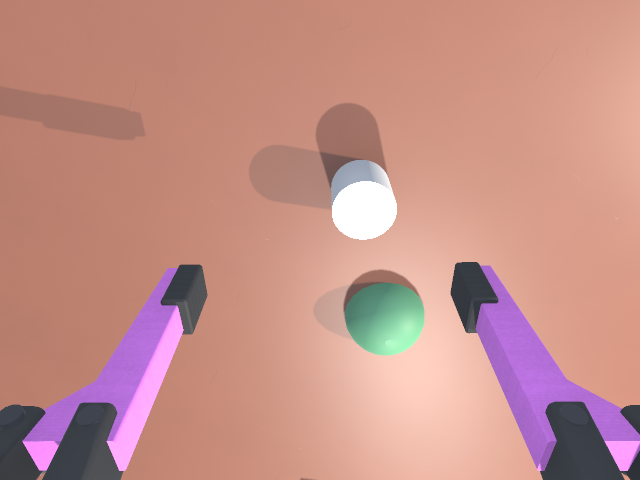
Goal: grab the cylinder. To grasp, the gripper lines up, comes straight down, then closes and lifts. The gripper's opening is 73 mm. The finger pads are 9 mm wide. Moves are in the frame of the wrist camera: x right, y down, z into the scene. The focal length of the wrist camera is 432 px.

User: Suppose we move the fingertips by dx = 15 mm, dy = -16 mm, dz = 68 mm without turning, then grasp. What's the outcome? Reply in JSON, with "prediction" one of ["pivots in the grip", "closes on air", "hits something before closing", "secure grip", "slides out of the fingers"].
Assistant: {"prediction": "slides out of the fingers"}

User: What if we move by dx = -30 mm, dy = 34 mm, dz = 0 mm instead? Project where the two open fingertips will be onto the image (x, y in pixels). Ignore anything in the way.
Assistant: (106, 395) and (351, 395)

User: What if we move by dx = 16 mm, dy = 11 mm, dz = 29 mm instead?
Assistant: (269, 302) and (470, 301)
